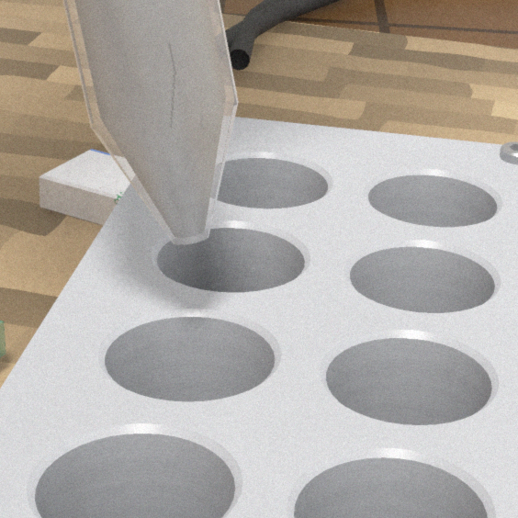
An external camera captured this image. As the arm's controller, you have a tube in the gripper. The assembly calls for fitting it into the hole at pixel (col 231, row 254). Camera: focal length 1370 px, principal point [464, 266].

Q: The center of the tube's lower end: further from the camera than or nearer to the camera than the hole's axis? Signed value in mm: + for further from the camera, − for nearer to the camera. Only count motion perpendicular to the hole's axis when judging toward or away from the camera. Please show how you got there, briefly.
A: Bottom at [190, 239], hole at [231, 254]
Gap along the axis ≈ 13.9 mm
Pushed straight in, it lands at [190, 335]
Its miss has a component of 81.0 px nearer to the camera
Scale that way ≈ 3.51 px/mm
Offset = 81.0 / 3.51 = 23.1 mm
=> -23.1
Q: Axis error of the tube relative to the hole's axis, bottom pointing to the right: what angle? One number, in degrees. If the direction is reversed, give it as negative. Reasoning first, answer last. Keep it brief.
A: Bottom at [190, 239]
20 mm back along its center line: [158, 80]
If it were straight, that would be at [192, 87]
The difference has a component of 34.8 px to the left
At about 8.59 px/mm, that's 34.8 / 8.59 = 4.1 mm
Its top leans asin(4.1 / 20) = 12° that way, so its bottom points to the right
=> +12
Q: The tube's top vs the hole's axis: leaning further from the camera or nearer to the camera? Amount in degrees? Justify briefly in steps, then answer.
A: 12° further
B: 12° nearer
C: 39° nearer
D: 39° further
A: If it were straight, the tube would be seen about 64° from end-on
It's seen about 76° from end-on
Its top leans 76 - 64 = 12° further from the camera, so its bottom points nearer to the camera
=> A
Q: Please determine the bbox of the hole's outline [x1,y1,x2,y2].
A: [157, 223, 304, 289]
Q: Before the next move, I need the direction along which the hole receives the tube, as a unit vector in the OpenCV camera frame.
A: [-0.10, 0.89, 0.45]
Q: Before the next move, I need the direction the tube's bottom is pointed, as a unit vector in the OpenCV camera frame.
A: [0.14, 0.95, 0.29]
